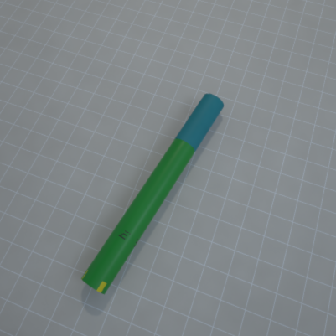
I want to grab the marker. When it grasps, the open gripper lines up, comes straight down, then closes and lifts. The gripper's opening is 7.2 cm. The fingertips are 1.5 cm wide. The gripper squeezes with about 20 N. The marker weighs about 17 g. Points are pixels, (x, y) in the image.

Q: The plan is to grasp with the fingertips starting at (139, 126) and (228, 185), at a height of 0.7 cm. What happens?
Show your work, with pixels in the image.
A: Way in: clear.
The fingers overlap it by 0.9 cm from their tips.
Width at the pads: 1.6 cm
Once gripped, the pads press on it head-on.
Weight: about 17 g
Center of mass: (160, 182), 2.6 cm horizontally from the middle of where it's gripped
The pads can hold that.
Answer: It's held firmly, and lifts cleanly.
